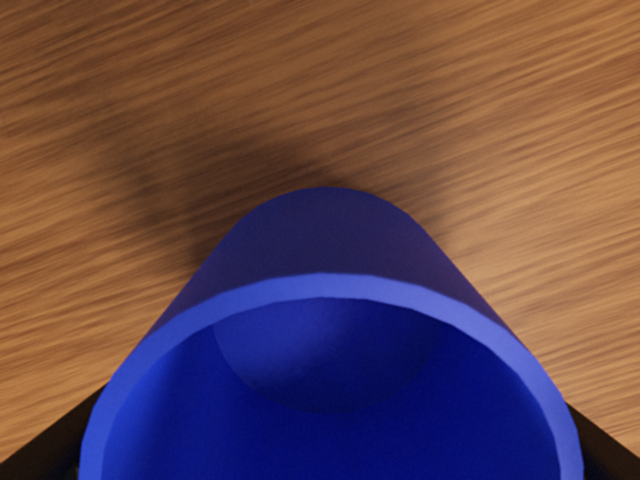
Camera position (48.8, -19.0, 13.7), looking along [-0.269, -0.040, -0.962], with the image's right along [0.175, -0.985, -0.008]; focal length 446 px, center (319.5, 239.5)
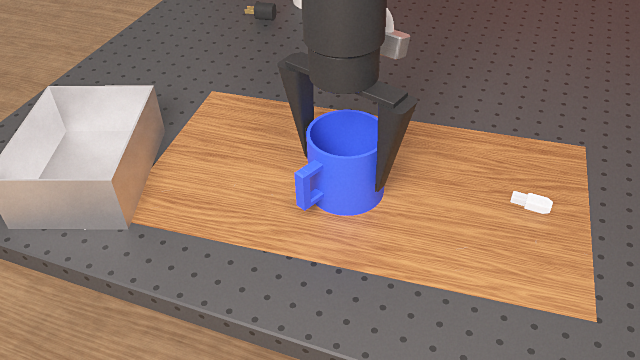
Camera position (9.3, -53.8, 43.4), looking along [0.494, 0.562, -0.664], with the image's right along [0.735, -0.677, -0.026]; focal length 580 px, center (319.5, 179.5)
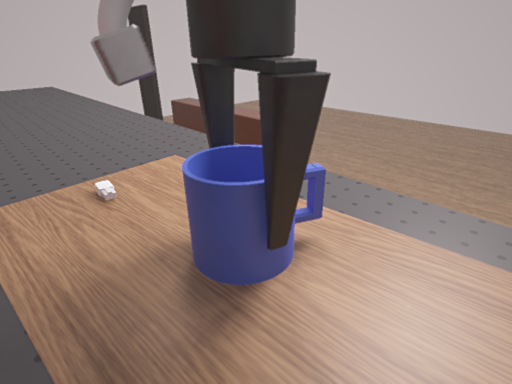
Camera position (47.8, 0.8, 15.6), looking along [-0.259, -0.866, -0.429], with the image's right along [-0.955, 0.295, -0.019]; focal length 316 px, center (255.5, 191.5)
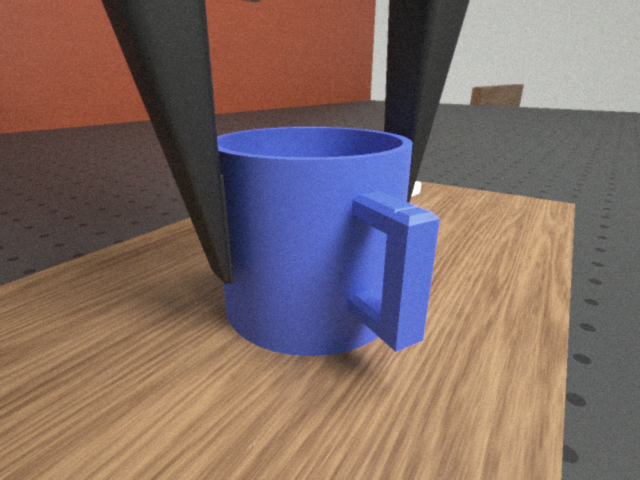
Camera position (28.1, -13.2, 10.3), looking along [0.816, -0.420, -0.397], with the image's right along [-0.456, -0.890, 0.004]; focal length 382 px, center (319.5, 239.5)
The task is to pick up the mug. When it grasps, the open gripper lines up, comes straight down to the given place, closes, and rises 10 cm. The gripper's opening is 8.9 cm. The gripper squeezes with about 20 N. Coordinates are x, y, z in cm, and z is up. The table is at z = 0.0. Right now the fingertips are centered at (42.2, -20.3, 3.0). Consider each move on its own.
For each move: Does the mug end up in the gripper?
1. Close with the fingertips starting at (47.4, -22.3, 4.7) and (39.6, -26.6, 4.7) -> No
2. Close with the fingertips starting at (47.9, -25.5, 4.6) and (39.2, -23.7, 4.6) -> No
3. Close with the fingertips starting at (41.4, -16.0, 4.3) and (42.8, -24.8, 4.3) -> Yes
